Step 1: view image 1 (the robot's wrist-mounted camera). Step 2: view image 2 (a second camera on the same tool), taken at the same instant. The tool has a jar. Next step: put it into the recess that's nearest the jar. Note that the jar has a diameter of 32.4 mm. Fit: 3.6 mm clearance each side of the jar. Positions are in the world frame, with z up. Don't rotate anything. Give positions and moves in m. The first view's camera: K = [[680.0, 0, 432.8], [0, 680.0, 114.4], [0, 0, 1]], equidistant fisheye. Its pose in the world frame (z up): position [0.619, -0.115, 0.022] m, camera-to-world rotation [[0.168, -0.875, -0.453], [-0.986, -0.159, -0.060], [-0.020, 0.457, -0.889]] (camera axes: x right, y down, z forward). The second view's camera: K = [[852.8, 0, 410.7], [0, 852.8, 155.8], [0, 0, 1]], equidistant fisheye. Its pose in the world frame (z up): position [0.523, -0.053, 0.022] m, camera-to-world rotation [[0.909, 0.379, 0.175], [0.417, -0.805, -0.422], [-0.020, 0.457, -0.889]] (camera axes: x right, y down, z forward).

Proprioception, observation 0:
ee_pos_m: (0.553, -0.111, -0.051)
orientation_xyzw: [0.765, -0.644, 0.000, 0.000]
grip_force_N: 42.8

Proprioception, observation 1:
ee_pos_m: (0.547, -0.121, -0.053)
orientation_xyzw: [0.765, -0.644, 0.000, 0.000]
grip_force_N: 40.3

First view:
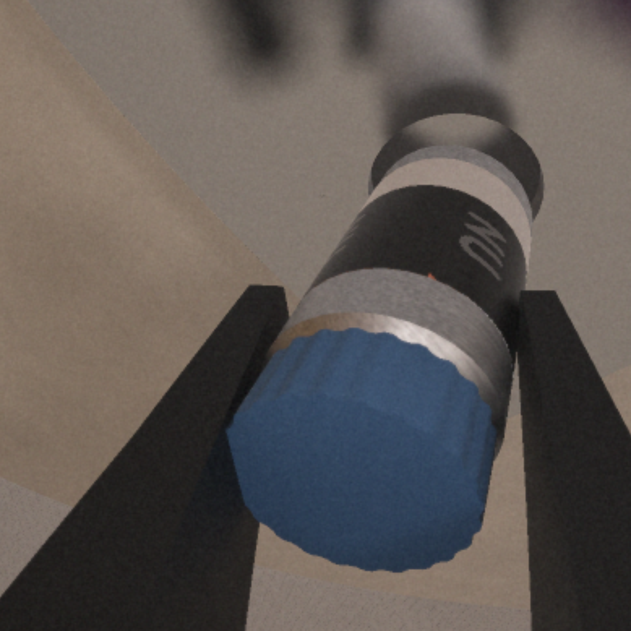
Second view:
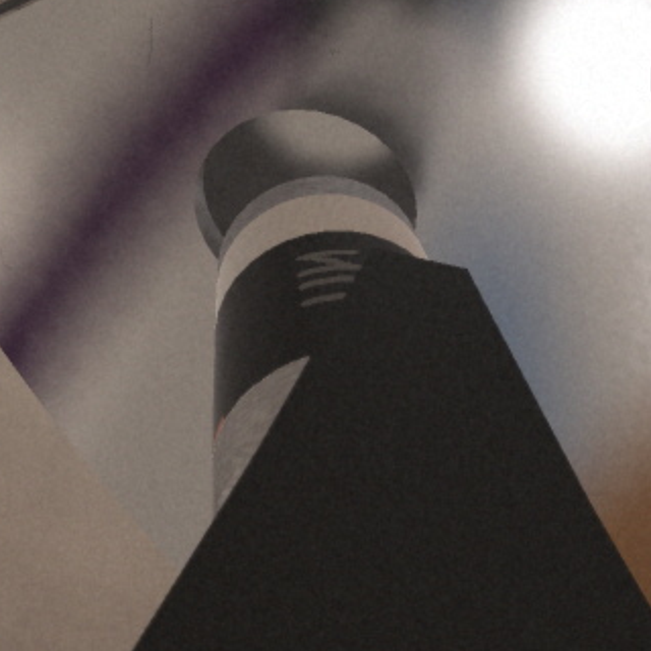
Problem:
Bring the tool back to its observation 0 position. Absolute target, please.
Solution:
(0.553, -0.111, -0.051)
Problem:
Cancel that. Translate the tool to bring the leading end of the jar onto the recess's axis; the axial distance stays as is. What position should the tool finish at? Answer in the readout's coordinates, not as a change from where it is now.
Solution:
(0.543, -0.123, -0.053)
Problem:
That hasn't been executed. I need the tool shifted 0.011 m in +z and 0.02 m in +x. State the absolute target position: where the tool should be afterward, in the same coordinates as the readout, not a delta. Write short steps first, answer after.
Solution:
Now at (0.547, -0.121, -0.053)
Move by (0.020, 0.000, 0.011)
x: 0.547 + 0.020 = 0.567
y: -0.121 + 0.000 = -0.121
z: -0.053 + 0.011 = -0.042
So: (0.567, -0.121, -0.042)
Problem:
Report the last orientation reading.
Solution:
[0.765, -0.644, 0.000, 0.000]
